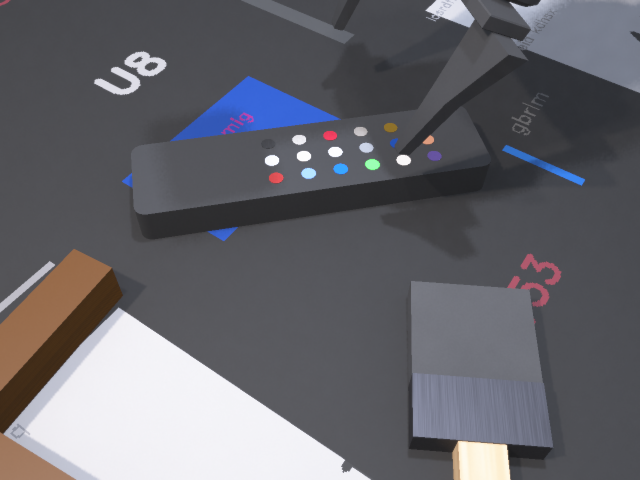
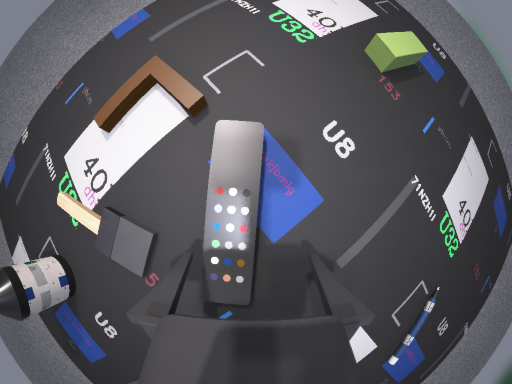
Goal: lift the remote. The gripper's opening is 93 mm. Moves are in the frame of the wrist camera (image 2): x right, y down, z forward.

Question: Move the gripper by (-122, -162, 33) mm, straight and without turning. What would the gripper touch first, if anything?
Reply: The L-shaped plastic part

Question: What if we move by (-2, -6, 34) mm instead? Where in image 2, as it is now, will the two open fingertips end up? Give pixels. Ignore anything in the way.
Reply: (200, 238) and (297, 239)

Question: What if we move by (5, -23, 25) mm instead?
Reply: (205, 221) and (308, 222)

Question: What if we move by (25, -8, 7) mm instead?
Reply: (224, 243) and (334, 242)
